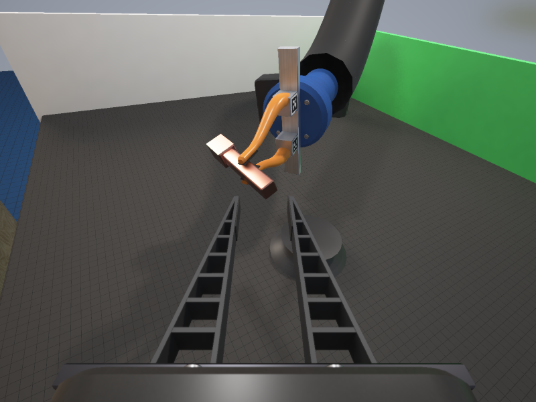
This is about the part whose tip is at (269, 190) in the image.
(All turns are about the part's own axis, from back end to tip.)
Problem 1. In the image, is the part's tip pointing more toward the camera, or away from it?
Toward
